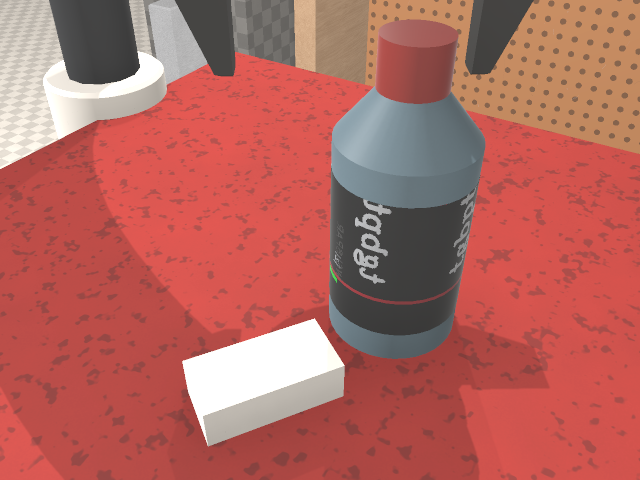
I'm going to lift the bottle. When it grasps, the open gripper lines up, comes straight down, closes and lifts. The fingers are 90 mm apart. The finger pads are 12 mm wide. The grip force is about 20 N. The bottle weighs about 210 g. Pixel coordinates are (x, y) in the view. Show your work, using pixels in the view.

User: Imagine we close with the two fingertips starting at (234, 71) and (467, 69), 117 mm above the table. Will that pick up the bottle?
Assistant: Way in: clear.
The fingers overlap it by 19 mm from their tips.
They meet a corner or a slope.
That's too steep for friction to hold.
Answer: No.
